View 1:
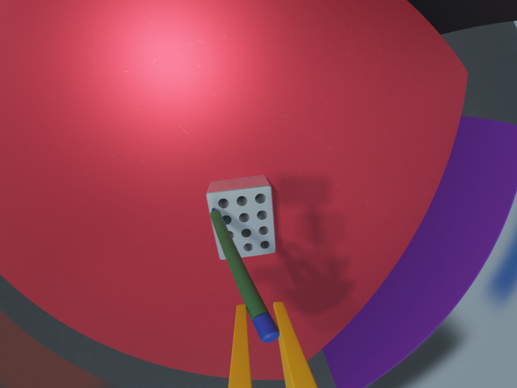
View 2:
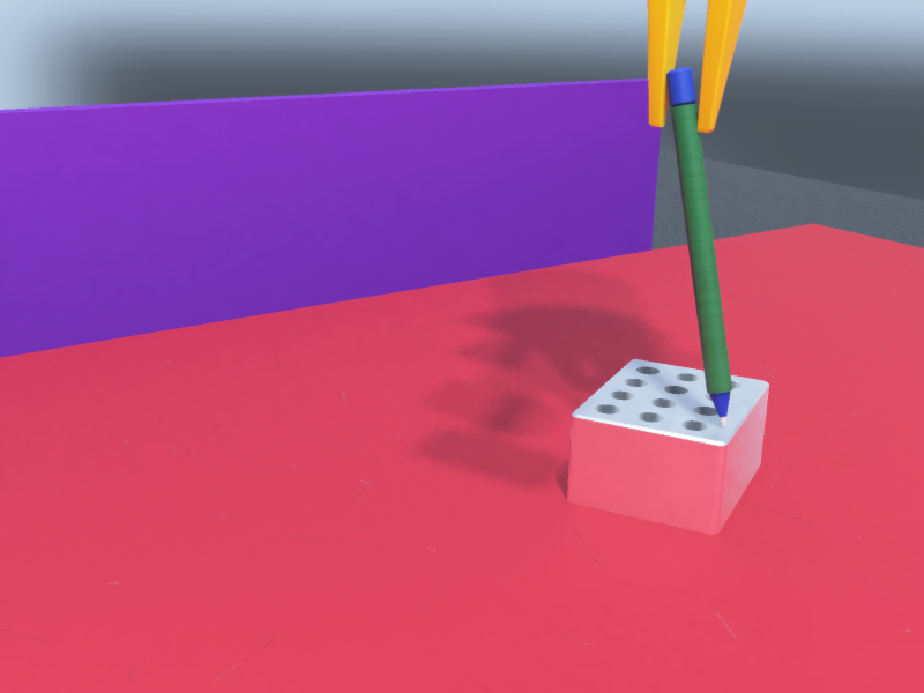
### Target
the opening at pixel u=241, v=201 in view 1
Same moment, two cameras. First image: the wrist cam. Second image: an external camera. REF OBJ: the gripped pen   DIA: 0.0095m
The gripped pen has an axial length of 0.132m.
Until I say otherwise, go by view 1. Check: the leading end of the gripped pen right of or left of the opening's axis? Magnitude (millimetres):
left, 27 mm
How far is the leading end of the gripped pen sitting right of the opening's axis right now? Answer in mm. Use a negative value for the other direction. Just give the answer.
-27
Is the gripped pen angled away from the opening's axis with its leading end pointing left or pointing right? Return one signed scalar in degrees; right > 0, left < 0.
-15
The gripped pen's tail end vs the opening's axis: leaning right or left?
right
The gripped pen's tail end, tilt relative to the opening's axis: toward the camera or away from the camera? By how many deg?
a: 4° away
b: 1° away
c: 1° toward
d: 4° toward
a
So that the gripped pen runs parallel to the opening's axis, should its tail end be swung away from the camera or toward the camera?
toward
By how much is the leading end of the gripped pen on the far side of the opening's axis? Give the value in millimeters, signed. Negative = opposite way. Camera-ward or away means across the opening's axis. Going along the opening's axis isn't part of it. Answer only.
8
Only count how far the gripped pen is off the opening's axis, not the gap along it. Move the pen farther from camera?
No
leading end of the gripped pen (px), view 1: (212, 207)
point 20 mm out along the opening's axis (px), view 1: (243, 209)
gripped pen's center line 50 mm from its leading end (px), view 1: (225, 239)
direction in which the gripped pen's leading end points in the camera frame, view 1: [-0.35, -0.38, 0.86]
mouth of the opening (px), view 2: (650, 417)
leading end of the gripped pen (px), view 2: (724, 425)
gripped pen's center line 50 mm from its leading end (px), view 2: (707, 292)
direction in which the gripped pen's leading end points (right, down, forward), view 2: [0.15, 0.98, 0.10]
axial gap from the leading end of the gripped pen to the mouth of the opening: 2 mm
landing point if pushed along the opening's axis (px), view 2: (723, 428)
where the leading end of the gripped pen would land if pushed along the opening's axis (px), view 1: (212, 207)
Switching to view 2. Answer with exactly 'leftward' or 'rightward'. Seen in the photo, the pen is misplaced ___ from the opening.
rightward
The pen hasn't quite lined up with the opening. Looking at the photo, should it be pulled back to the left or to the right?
It should be pulled back to the left.
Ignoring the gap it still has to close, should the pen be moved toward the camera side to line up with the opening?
No
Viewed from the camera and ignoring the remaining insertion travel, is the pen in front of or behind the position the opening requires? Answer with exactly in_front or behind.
in_front
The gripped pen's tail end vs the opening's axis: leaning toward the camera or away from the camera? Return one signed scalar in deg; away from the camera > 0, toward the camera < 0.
10
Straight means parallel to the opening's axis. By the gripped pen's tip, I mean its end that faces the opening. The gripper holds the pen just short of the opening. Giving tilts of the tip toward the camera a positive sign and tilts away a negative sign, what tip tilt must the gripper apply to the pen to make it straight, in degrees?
-10°
